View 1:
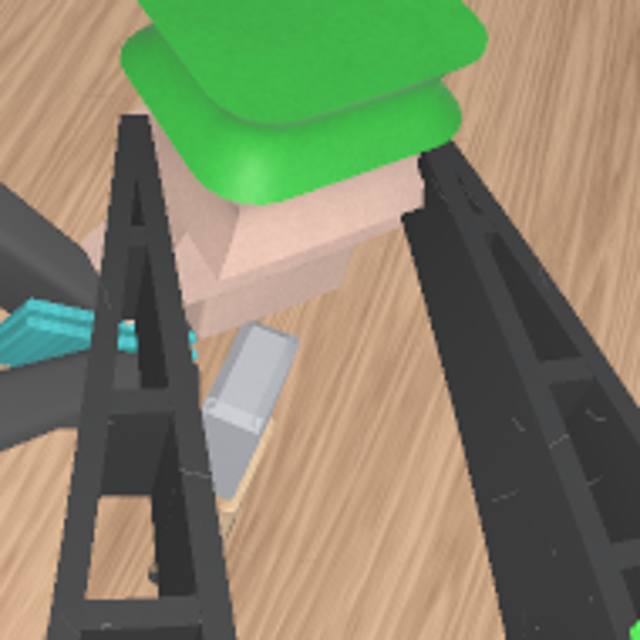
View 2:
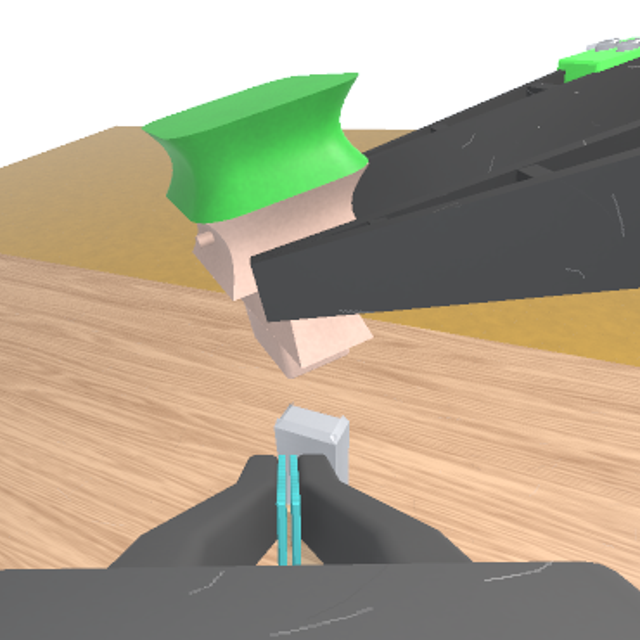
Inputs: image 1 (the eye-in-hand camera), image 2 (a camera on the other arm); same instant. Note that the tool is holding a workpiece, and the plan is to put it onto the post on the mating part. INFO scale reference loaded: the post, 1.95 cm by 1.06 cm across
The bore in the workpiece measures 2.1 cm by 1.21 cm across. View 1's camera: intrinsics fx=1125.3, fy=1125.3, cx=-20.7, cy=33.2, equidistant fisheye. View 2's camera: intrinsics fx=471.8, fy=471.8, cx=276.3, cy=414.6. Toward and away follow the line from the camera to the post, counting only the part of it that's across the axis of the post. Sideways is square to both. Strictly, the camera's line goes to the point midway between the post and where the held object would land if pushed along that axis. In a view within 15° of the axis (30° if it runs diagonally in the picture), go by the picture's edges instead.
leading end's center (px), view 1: (248,275)
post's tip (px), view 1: (253,369)
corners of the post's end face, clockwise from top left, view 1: (248,314), (300,335), (259,427), (204,404)
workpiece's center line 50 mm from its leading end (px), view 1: (307,4)
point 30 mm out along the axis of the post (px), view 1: (281,282)
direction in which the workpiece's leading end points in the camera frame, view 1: [0.02, 0.77, 0.64]
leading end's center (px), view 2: (299,344)
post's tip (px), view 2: (311,418)
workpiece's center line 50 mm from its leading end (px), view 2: (239,104)
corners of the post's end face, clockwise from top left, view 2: (289,400), (347,416), (334,438), (274,421)
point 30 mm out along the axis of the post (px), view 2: (306,329)
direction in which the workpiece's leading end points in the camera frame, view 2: [0.24, 0.74, 0.63]
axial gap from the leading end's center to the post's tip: 28.9 mm
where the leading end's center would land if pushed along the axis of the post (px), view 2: (304,430)
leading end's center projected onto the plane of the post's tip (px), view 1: (226,359)
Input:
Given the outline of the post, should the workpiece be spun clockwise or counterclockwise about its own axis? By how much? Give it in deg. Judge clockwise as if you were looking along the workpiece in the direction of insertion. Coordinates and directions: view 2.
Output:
counterclockwise, 41°
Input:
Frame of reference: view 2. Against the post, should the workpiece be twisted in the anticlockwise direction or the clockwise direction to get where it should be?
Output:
anticlockwise
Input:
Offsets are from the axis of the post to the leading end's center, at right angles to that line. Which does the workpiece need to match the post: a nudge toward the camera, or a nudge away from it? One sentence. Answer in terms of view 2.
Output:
It needs a nudge away from the camera.
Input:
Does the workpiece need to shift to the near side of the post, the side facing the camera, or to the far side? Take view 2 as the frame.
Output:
far
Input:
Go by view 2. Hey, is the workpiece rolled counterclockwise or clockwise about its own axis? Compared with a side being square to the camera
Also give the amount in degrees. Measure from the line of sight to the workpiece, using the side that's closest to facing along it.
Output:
counterclockwise, 16°
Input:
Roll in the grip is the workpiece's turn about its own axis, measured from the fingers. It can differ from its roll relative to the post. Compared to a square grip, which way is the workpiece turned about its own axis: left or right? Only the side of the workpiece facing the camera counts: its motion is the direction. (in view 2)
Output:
right
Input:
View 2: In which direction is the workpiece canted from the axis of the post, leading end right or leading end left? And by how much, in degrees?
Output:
right, 9°
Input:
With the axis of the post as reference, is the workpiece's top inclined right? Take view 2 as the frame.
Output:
no
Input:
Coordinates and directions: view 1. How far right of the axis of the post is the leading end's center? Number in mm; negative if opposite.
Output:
-4.9
